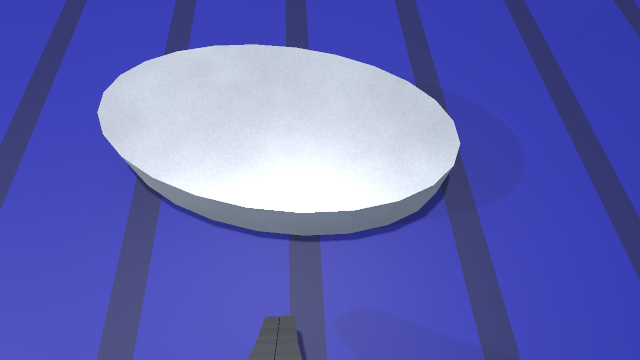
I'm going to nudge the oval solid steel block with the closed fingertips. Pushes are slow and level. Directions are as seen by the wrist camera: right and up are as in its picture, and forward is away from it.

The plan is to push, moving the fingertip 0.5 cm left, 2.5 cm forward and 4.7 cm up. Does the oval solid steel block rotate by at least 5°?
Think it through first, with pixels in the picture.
The push goes from (280, 321) to (275, 154).
In the picture, it goes mostly up.
The center of mass is at (277, 133). Projected to the push's height, it's at (276, 128).
The push's line passes through the center of mass.
Pushing up, through the center of mass, slides it with almost no turn.
Answer: No
